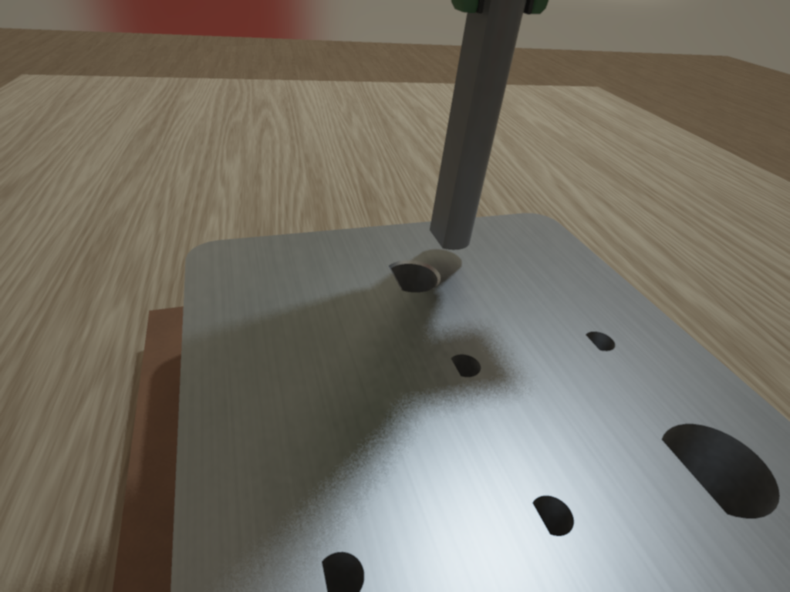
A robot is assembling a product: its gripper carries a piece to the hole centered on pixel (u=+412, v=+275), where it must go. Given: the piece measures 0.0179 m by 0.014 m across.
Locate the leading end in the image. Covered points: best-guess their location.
x=447, y=238
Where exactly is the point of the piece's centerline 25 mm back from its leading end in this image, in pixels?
x=459, y=178
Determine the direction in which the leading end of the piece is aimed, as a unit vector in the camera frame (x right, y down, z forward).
[-0.11, 0.81, 0.58]
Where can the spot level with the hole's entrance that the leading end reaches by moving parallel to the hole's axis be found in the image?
x=444, y=257
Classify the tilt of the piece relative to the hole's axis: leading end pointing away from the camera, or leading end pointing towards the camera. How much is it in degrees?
1° towards
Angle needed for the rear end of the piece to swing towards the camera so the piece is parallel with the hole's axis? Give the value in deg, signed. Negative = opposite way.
1
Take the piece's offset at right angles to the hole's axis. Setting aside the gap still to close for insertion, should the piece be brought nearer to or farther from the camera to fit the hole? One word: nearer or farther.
nearer
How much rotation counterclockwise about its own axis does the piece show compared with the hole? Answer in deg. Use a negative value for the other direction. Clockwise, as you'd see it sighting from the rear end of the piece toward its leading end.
-1
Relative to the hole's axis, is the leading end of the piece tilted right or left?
left
